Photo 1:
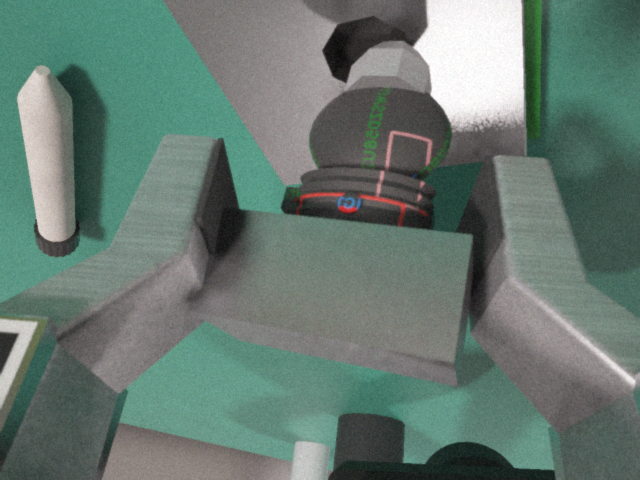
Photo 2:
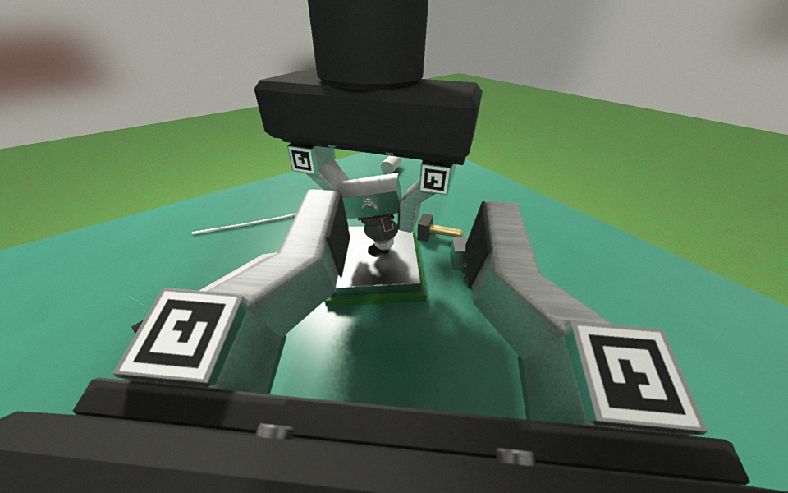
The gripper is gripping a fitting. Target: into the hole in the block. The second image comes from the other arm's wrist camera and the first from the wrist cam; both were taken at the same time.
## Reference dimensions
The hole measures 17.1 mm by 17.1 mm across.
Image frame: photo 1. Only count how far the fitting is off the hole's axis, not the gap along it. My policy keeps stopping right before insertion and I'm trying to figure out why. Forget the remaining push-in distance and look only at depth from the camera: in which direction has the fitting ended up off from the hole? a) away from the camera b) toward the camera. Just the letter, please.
b

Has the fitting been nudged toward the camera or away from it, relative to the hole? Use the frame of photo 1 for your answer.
Toward it

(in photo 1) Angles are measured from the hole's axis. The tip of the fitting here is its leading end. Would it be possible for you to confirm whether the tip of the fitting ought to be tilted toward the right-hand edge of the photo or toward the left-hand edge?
It ought to be tilted toward the left-hand edge.

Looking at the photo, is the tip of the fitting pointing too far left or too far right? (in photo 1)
It's pointing too far right.

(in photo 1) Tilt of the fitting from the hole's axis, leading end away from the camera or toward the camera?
toward

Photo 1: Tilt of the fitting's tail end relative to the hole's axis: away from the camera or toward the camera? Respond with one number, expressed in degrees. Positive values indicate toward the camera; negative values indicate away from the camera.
-9

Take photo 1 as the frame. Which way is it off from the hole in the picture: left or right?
Right

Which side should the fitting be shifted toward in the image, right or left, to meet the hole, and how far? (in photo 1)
Left, 6 mm

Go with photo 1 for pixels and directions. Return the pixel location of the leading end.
(396, 58)

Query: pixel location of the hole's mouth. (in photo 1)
(366, 56)

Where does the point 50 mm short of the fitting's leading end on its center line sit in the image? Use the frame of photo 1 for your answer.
(337, 301)

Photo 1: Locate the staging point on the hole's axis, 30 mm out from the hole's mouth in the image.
(353, 172)

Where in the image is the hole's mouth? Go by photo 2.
(378, 249)

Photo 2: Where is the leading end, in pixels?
(386, 246)

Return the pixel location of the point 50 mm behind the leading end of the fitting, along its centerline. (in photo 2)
(370, 195)

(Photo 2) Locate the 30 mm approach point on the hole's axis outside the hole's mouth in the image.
(375, 218)

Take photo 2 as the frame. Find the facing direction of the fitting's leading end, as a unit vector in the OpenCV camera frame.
[0.19, 0.67, 0.71]

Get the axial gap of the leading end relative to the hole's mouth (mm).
3 mm

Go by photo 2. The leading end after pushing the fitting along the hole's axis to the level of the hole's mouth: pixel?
(386, 249)

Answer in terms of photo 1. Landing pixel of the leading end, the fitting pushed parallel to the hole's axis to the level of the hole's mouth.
(397, 48)
